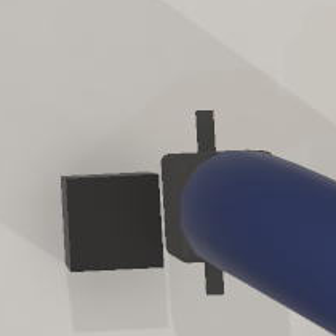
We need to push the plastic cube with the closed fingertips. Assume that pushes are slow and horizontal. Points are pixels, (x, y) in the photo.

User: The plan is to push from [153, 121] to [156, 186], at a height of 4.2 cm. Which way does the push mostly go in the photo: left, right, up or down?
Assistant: down

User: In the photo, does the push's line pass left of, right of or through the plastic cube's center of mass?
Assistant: Right of it

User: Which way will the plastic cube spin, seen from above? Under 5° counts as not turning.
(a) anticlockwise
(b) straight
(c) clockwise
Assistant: c
